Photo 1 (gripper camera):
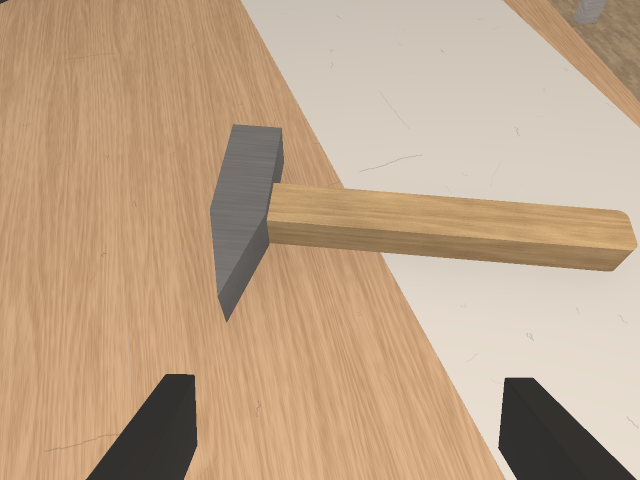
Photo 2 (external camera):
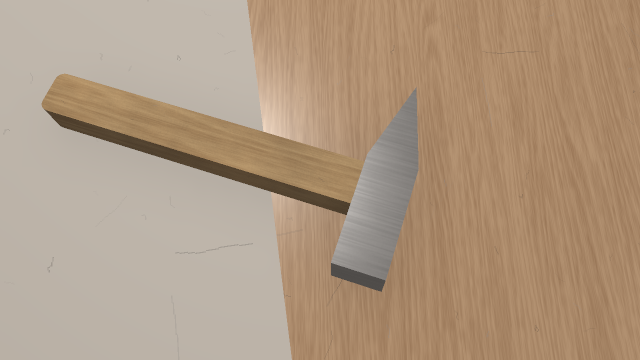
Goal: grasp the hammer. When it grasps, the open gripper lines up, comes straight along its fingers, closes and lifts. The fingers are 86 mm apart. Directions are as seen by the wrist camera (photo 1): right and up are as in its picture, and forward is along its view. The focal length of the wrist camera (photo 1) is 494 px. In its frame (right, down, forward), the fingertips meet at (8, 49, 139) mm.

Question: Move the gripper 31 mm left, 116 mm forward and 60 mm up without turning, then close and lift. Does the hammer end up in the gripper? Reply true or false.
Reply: false

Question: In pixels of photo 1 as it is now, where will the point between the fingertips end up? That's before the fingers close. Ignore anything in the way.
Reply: (274, 217)

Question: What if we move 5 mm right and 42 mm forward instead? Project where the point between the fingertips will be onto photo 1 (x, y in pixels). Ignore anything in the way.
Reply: (356, 372)

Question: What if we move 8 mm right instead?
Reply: (376, 412)

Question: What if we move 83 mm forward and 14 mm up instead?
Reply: (338, 316)

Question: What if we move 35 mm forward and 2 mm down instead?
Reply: (343, 383)

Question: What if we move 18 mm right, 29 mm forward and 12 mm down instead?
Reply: (397, 417)

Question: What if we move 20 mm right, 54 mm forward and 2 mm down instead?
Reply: (393, 370)

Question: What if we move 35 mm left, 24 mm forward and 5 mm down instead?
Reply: (238, 401)

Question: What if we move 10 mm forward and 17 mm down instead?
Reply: (347, 457)
